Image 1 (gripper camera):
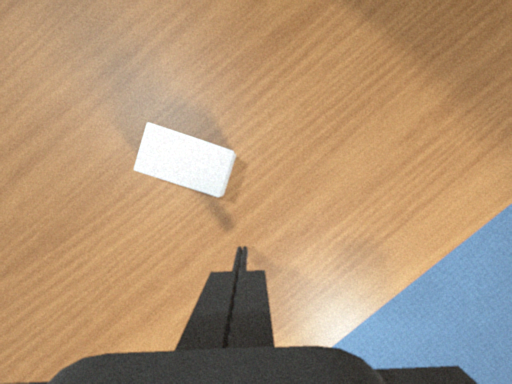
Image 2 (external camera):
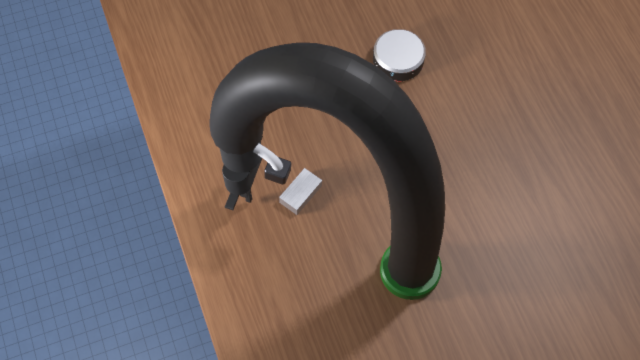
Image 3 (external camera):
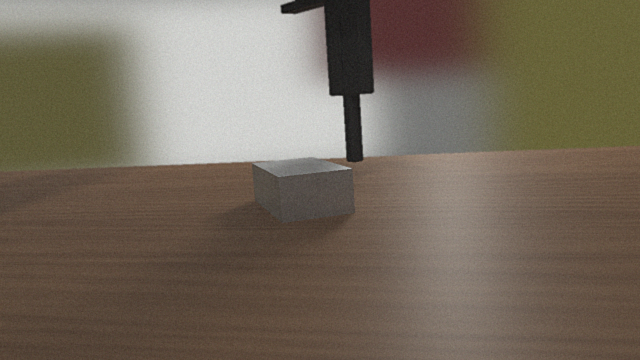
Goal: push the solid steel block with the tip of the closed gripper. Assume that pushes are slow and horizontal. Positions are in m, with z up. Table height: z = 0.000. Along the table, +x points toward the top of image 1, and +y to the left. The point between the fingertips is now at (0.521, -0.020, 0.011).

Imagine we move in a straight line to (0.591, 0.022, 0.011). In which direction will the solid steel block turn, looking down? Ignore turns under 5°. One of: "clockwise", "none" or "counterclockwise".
counterclockwise
